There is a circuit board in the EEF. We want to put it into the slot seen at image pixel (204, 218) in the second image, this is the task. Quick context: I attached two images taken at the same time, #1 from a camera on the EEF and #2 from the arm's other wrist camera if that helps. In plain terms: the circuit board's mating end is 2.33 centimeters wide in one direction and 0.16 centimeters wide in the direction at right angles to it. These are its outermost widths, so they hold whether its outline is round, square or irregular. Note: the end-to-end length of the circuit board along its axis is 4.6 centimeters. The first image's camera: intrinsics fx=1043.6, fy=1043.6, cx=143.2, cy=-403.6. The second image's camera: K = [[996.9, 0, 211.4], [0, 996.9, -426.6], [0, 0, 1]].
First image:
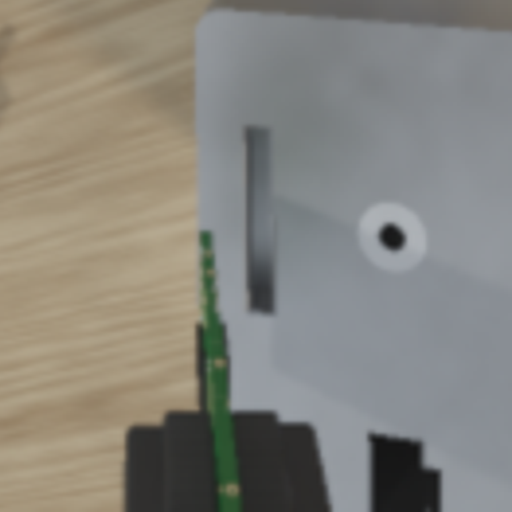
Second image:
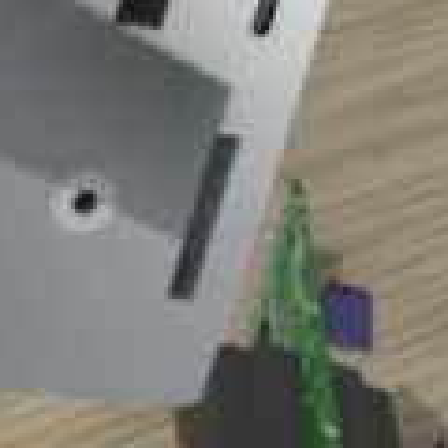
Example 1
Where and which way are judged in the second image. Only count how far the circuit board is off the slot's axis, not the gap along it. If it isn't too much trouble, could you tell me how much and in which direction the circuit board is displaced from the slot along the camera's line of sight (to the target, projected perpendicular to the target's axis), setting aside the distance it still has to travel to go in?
1.7 mm toward the camera

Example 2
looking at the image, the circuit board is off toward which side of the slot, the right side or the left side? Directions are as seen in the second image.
the right side

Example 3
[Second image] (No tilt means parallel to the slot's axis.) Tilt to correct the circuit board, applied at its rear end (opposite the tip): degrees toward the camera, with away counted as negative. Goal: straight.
-9°

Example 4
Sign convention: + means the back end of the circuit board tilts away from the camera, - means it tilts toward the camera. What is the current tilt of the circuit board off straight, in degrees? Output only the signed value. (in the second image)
-9

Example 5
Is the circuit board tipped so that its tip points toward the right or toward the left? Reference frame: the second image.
Its tip points toward the right.
